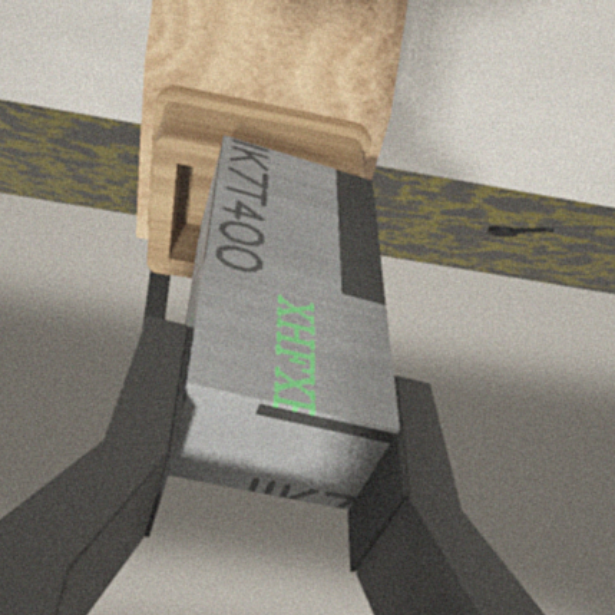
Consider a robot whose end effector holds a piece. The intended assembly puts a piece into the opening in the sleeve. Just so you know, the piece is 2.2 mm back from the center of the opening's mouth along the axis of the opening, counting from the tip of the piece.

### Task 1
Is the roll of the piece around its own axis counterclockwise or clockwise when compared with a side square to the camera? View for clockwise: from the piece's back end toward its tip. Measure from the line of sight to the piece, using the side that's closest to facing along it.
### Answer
Clockwise
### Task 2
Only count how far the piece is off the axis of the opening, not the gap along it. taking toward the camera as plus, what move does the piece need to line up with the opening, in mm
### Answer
-8.5 mm
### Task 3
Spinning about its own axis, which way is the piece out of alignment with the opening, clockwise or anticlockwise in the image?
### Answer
It's out clockwise.
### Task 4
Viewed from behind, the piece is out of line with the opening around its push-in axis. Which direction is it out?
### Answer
Clockwise
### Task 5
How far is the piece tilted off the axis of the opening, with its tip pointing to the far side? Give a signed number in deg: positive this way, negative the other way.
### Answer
0
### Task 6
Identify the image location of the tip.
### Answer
x=285, y=201
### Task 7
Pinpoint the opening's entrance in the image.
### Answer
x=251, y=227
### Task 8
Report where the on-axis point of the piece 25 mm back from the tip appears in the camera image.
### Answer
x=282, y=275
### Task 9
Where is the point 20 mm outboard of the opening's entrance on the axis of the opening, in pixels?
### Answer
x=246, y=285
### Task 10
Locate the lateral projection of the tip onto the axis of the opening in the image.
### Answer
x=250, y=233
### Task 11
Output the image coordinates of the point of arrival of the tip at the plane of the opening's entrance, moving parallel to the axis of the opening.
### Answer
x=285, y=195
